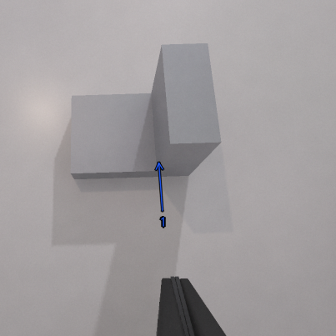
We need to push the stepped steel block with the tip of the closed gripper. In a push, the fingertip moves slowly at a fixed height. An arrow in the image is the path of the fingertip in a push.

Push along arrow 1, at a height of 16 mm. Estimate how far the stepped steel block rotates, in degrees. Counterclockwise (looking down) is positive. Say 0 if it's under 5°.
0
